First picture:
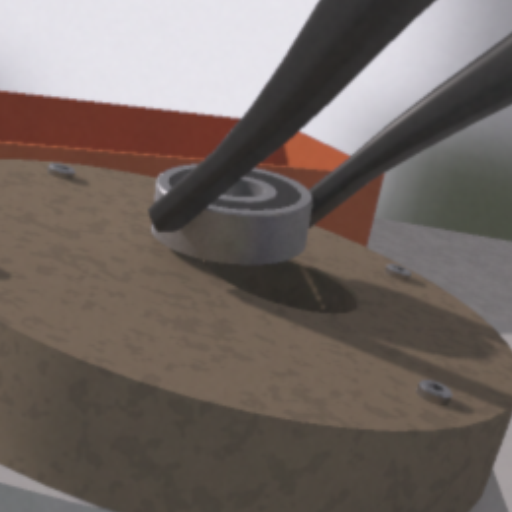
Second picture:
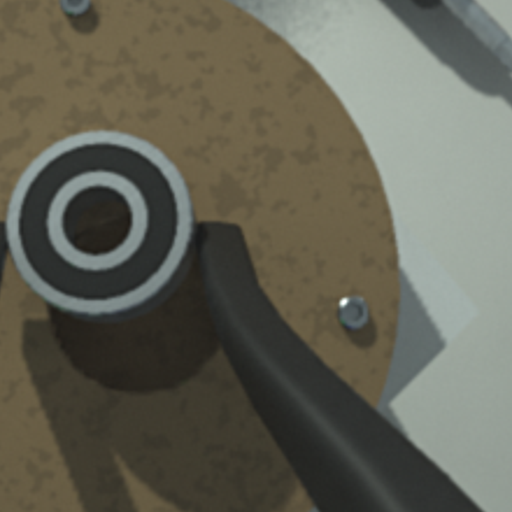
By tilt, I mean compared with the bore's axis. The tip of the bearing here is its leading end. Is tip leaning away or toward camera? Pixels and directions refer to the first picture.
away

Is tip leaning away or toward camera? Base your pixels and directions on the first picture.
away

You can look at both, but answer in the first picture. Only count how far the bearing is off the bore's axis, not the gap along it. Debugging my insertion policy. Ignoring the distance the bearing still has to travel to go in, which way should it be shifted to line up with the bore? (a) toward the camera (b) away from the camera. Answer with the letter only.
a

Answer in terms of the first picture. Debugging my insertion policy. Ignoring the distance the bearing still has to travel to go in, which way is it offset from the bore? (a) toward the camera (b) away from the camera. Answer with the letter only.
b

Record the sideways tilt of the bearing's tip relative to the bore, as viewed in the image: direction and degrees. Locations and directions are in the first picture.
Right, 9°

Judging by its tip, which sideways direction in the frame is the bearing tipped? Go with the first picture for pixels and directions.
Right

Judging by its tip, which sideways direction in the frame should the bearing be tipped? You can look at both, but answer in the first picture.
Left

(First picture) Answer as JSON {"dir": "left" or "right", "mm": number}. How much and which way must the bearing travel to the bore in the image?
{"dir": "right", "mm": 10.7}
